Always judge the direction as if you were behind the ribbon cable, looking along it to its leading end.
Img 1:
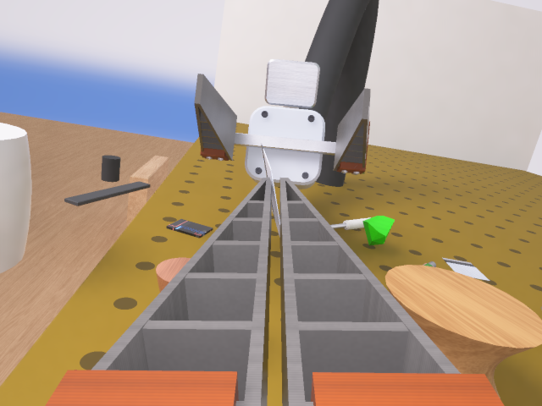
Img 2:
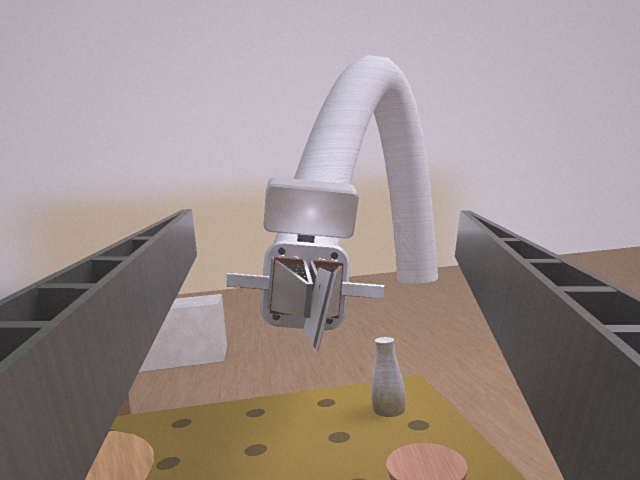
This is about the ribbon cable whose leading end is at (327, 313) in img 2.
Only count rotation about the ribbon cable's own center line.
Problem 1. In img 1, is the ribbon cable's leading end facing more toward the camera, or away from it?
Away
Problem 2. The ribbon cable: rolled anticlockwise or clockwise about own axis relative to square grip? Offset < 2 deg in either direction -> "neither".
Anticlockwise
